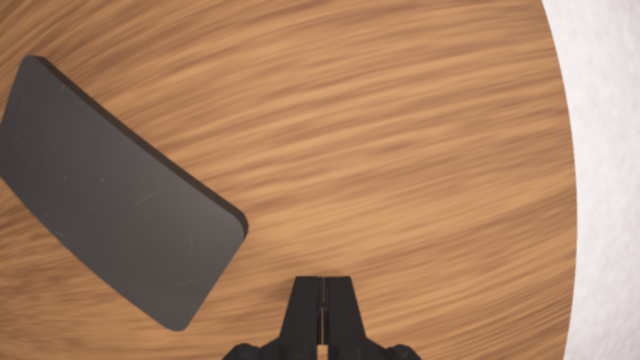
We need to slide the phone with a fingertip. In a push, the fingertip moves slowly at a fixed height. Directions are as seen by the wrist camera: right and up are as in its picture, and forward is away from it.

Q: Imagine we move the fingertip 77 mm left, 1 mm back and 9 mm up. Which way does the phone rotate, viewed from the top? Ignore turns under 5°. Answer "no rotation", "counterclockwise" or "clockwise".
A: clockwise

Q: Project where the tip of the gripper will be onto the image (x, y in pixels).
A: (154, 265)

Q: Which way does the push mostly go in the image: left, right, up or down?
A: left

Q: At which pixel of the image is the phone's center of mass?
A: (88, 189)
